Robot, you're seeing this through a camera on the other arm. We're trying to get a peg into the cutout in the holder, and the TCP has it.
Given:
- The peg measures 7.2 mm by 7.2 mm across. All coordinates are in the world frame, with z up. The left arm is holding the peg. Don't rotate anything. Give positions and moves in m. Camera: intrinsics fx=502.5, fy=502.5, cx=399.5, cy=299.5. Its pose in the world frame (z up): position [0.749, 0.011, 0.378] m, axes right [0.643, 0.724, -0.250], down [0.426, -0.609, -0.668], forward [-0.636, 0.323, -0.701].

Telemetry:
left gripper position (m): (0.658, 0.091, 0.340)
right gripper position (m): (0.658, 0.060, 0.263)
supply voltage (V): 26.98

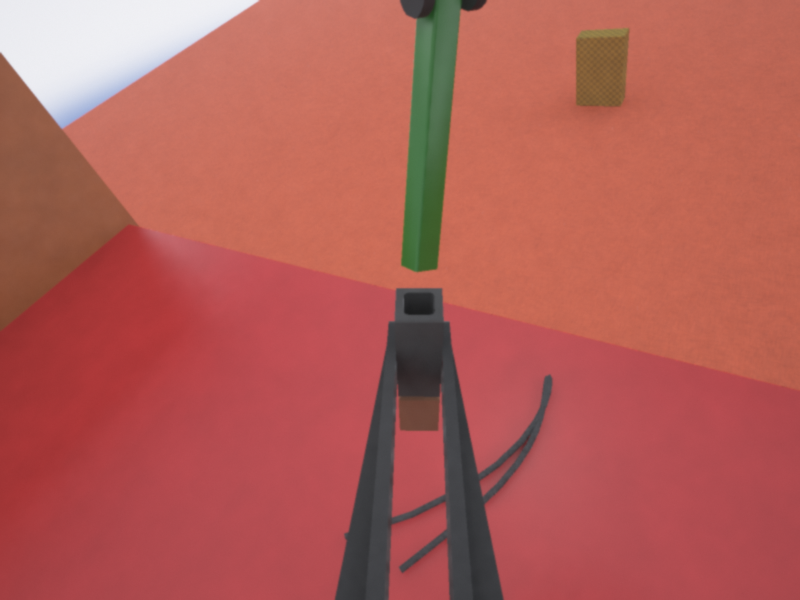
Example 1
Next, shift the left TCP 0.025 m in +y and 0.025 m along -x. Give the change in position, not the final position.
(-0.025, 0.025, 0.000)

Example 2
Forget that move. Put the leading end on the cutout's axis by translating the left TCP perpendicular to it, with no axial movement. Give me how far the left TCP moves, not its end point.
(0.002, -0.002, 0.000)
